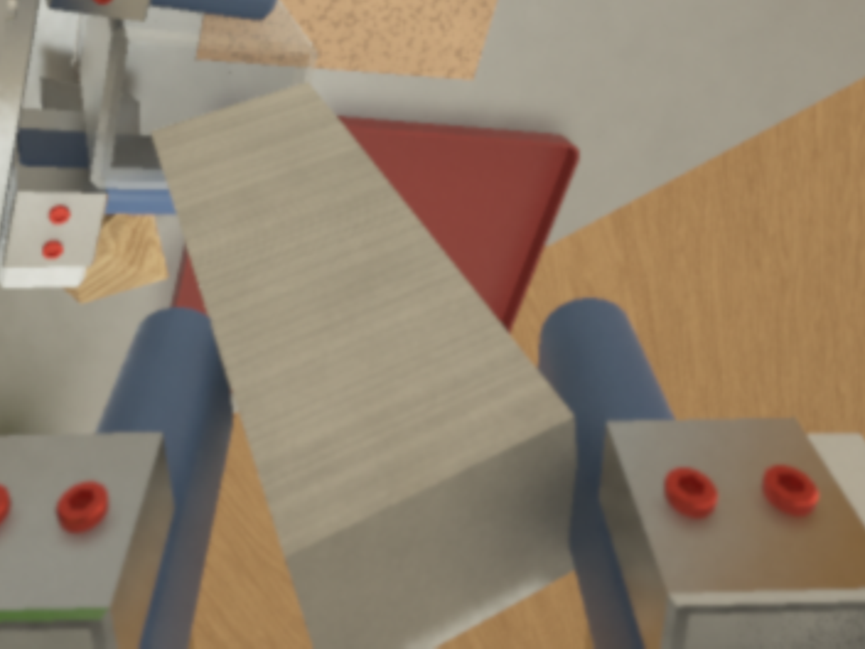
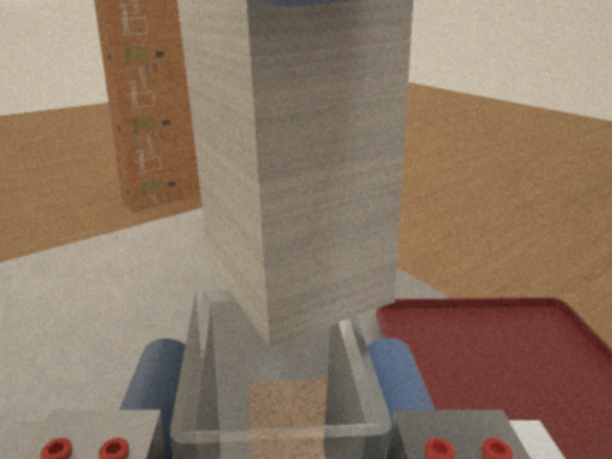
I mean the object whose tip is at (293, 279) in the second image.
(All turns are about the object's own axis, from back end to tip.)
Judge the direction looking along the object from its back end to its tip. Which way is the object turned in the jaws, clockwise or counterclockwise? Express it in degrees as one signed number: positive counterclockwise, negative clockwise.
8
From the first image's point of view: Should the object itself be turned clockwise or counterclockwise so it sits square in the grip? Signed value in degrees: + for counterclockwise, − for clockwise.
-8
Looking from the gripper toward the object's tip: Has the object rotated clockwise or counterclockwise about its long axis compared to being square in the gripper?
counterclockwise
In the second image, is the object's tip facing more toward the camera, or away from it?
away
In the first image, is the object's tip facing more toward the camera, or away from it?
away
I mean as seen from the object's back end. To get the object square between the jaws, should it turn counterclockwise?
no
